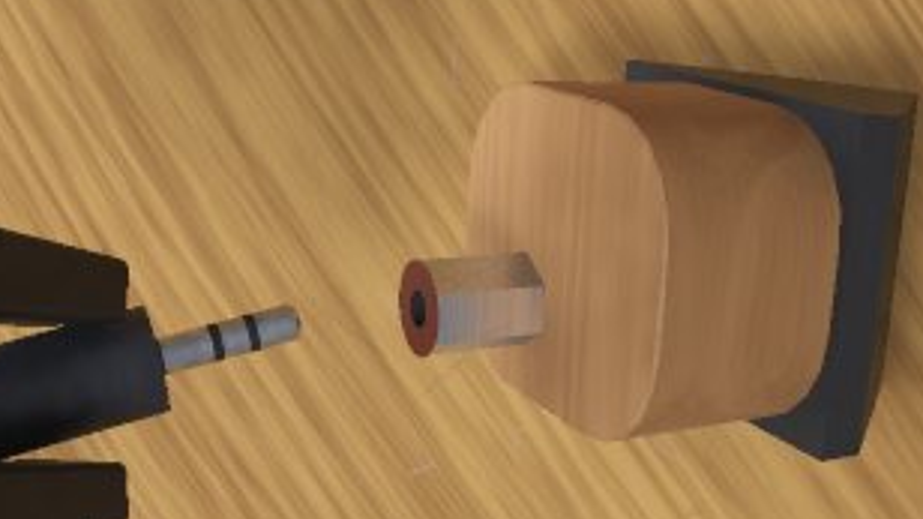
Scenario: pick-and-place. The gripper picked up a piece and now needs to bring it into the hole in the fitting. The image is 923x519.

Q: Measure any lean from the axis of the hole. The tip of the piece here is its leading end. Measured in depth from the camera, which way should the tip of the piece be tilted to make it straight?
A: Away from the camera

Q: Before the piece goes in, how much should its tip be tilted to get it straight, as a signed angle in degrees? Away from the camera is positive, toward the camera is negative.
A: +7°

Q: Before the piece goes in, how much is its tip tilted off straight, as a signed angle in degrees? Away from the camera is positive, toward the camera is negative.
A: -7°

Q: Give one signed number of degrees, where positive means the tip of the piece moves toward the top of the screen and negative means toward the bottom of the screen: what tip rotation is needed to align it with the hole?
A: -9
